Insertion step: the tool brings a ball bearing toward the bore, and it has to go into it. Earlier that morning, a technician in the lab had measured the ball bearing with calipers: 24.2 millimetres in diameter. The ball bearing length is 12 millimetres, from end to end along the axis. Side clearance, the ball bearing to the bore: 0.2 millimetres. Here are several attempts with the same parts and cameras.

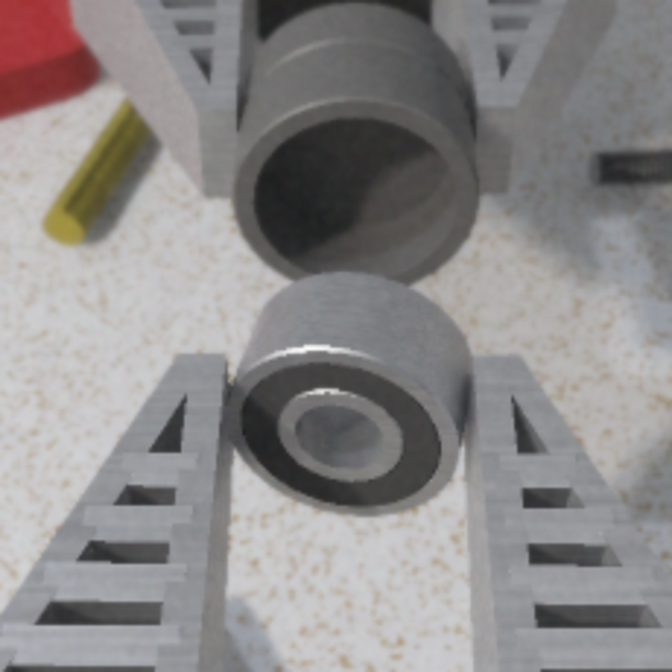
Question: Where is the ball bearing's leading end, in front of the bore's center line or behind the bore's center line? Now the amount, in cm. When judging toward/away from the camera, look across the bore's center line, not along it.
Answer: behind, 0.31 cm
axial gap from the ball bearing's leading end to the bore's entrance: 2.38 cm

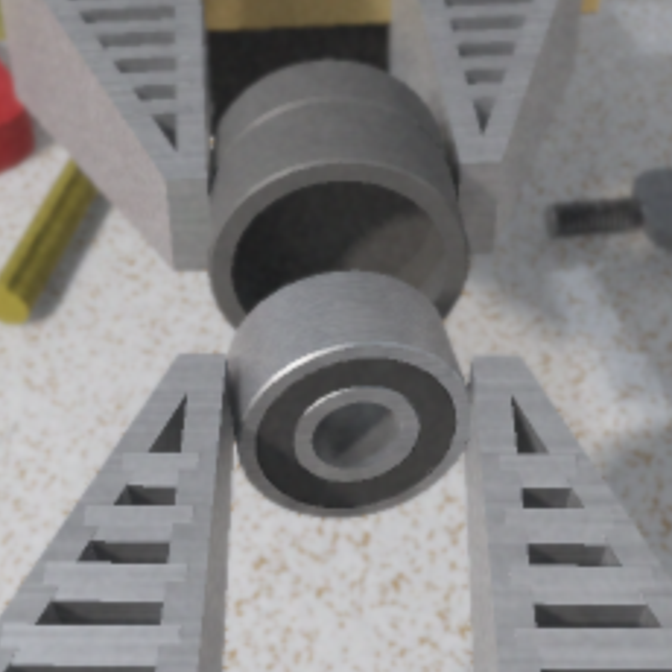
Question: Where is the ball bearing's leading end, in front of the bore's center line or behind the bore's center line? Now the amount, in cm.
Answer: behind, 0.29 cm
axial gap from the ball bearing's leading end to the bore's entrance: 1.20 cm

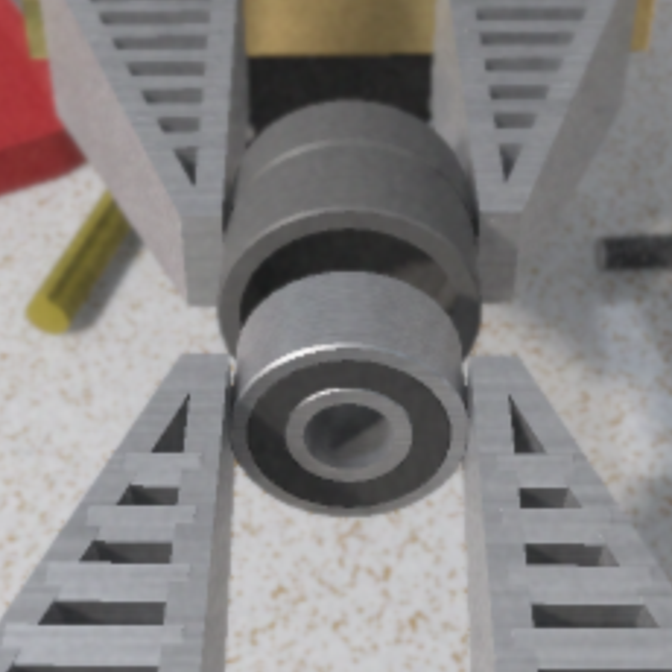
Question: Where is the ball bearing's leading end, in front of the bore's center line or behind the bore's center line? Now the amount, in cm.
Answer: 0.00 cm
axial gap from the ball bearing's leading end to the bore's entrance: 0.73 cm

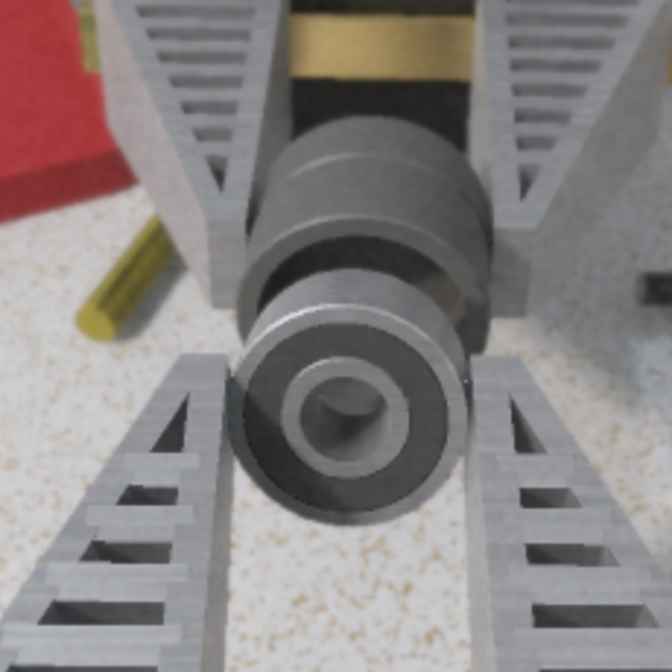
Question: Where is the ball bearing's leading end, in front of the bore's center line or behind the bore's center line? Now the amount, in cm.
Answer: in front, 0.20 cm
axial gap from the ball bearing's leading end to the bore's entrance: 1.18 cm

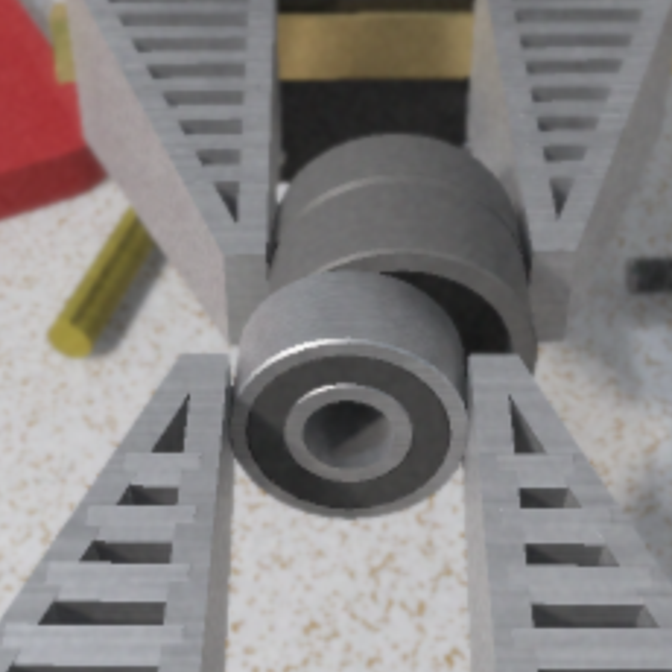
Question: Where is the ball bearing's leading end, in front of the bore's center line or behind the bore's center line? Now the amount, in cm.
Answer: in front, 0.07 cm
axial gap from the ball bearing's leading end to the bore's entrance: 0.09 cm
